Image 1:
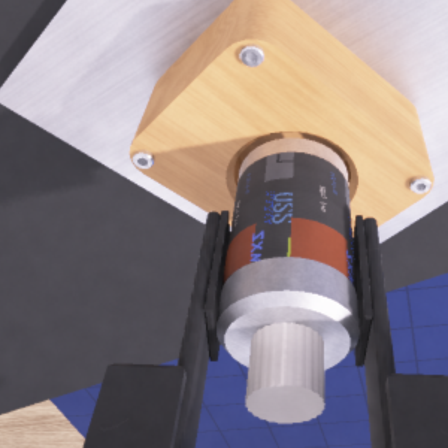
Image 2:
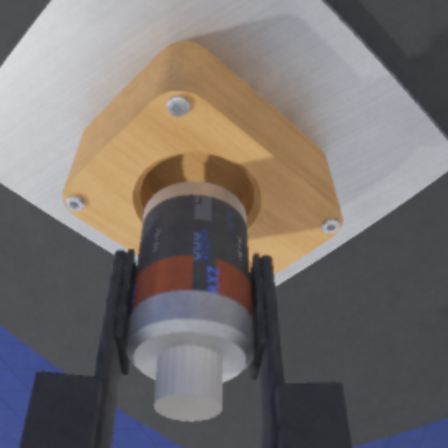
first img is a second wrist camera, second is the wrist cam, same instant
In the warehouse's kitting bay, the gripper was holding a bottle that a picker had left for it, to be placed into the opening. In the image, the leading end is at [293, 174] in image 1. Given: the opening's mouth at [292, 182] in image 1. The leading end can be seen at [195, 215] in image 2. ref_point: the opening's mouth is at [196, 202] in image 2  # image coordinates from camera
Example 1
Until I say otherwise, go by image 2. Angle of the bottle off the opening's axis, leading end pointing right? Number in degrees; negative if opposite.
0.0
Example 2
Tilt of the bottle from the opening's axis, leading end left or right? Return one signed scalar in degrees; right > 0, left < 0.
0.0
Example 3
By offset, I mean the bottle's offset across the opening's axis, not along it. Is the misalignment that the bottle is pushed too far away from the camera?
Yes
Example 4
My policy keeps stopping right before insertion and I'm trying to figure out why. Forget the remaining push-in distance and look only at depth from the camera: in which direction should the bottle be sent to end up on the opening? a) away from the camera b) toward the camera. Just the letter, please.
b
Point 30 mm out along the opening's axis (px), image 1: [288, 272]
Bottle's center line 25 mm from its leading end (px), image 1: [290, 248]
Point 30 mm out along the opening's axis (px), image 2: [194, 284]
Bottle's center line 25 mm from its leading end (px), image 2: [192, 282]
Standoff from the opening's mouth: 0.0011 m
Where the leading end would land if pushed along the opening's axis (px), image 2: [195, 212]
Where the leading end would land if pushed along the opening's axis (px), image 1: [293, 171]
